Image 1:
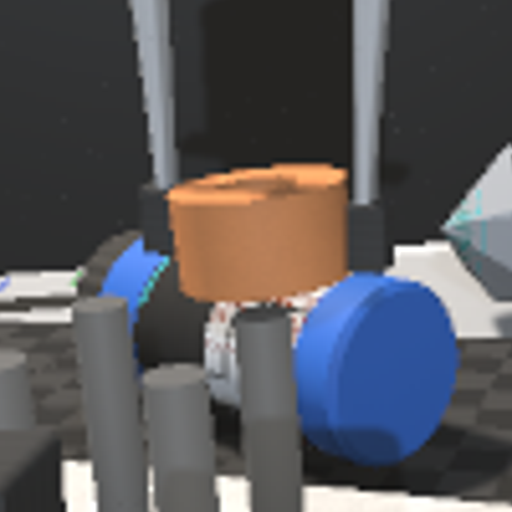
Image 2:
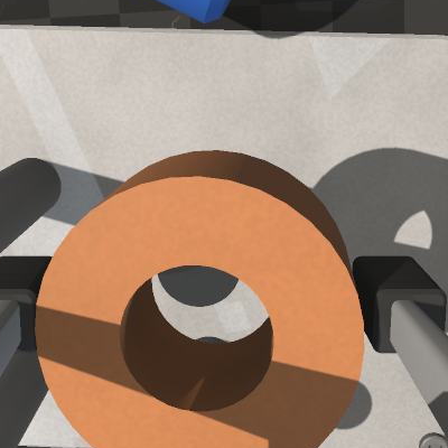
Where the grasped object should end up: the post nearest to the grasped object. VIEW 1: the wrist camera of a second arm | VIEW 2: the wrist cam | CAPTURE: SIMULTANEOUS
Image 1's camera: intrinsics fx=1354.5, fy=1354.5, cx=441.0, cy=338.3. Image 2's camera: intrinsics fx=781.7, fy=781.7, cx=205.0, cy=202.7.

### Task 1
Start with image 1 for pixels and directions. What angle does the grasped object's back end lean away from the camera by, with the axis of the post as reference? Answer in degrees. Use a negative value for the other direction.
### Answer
2
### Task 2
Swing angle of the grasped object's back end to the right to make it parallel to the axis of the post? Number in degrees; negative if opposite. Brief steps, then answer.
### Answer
Leading end at [269, 278]
20 mm back along its center line: [257, 185]
If it were straight, that would be at [262, 185]
The difference has a component of 5.3 px to the left
At about 4.87 px/mm, that's 5.3 / 4.87 = 1.1 mm
Its back end leans asin(1.1 / 20) = 3° that way, so its leading end points to the right
Answer: 3
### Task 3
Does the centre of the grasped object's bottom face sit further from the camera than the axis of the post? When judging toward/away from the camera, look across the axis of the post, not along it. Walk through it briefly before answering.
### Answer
Image 1: leading end at [269, 278], post at [261, 313]
Image 2: leading end at [214, 283], post at [198, 266]
Let g be the gap along the axis, d the offset away from image 1's camera, and s the offset to the right in image 1
s ≈ 2.4 mm
In image 1 it looks 7.3 mm out along the axis: 0.96 g + 0.29 d = 7.3
In image 2 it looks 1.9 mm out along the axis: 0.29 g - 0.78 d - 0.55 s = 1.9
Solving: g = 8.0 mm, d = -1.2 mm
Answer: no
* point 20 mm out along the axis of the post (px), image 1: [253, 222]
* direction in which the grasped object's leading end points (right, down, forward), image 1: [0.09, 0.95, 0.30]
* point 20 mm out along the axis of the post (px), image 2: [188, 314]
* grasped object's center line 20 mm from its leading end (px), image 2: [196, 339]
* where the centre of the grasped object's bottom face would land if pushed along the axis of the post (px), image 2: [216, 266]
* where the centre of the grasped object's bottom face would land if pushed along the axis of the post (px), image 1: [272, 314]
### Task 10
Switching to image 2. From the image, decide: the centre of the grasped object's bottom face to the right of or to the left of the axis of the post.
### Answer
right
